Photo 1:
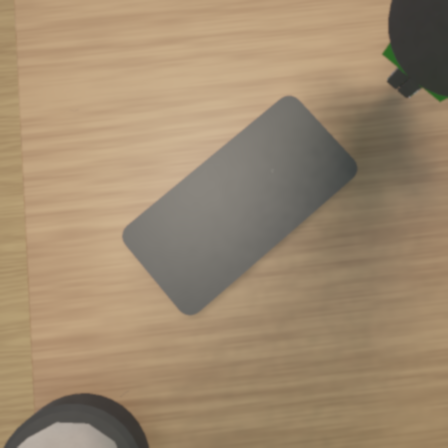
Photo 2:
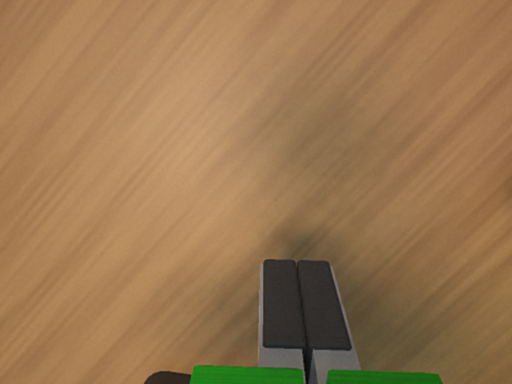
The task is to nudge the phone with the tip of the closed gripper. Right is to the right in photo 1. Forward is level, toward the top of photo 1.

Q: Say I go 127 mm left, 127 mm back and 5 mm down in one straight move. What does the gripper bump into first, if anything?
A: Nothing
